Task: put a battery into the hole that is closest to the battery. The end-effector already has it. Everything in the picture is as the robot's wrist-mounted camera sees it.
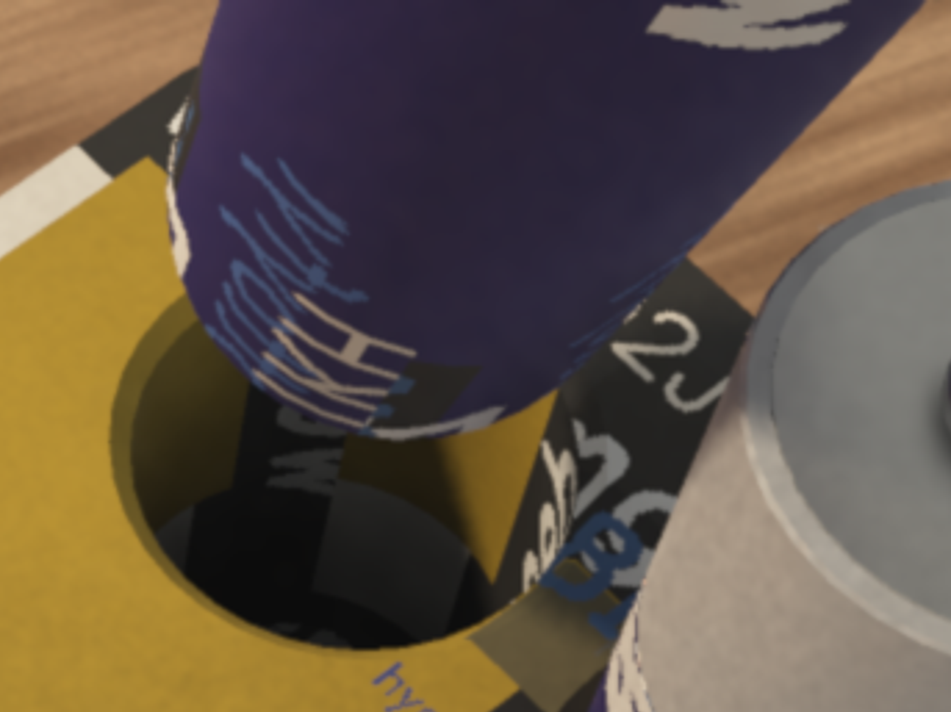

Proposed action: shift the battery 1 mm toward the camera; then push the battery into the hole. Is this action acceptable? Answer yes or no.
No. Swing the battery's back end 6° left and 20° away from the camera, pivoting on its tip. Then make that move, and guide it straight in.
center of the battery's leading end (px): [406, 202]
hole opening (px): [357, 443]
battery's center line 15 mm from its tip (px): [477, 81]
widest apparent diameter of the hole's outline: 454 px
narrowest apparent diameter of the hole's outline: 378 px
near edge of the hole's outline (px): [313, 633]
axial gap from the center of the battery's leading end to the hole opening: 17 mm
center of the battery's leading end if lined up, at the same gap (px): [408, 226]
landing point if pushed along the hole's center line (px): [355, 421]
